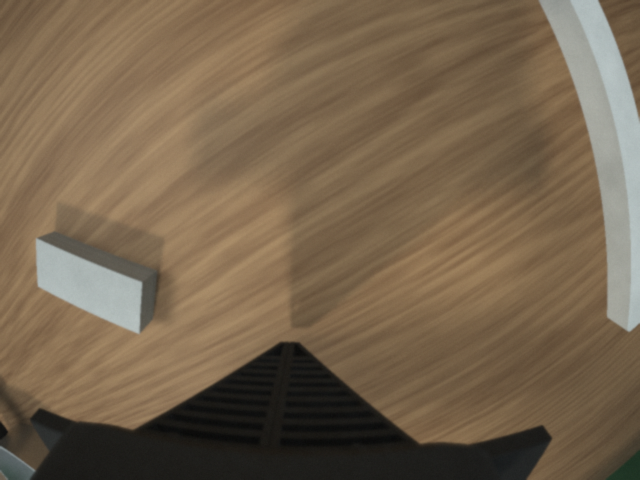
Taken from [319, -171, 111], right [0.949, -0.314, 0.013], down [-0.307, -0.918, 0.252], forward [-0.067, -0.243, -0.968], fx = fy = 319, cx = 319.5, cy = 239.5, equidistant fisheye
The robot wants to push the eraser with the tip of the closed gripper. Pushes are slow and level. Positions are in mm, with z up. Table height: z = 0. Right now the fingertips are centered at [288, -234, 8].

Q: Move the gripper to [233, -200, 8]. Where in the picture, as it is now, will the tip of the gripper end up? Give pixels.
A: [137, 305]

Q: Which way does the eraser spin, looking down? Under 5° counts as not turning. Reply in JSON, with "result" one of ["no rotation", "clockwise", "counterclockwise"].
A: {"result": "no rotation"}

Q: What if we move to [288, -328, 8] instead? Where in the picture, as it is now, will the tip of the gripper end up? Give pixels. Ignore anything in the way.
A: [353, 475]

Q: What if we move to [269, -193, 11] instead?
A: [198, 268]

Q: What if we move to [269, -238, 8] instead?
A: [250, 365]
